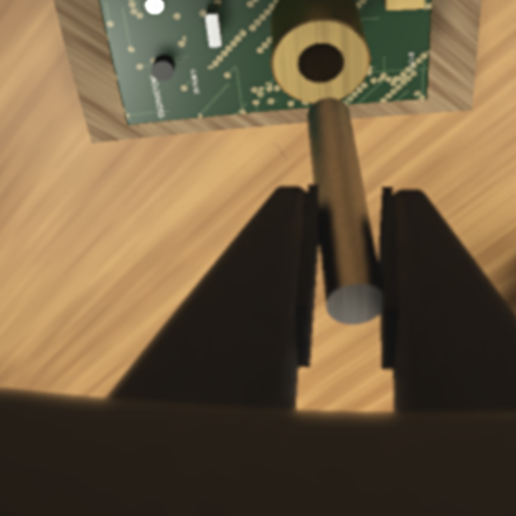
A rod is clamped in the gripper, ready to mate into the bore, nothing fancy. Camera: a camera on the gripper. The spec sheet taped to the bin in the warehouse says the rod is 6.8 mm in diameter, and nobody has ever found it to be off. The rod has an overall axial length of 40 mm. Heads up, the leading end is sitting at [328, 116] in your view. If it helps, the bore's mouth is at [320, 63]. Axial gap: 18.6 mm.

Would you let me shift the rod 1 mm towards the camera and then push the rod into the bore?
No. That move goes the wrong way. Tilt the rod's tail end 2° away from the camera, pivoting on its leading end. Move the rod 1 mm away from the camera. Then push it straight in.
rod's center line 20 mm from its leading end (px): [339, 195]
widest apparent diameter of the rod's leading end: 44 px
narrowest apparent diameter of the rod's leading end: 37 px
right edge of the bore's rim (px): [344, 60]
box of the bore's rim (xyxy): [297, 42, 344, 83]
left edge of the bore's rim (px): [297, 66]
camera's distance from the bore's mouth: 13.0 cm
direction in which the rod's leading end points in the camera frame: [-0.13, -0.63, 0.77]
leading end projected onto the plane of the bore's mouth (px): [320, 57]
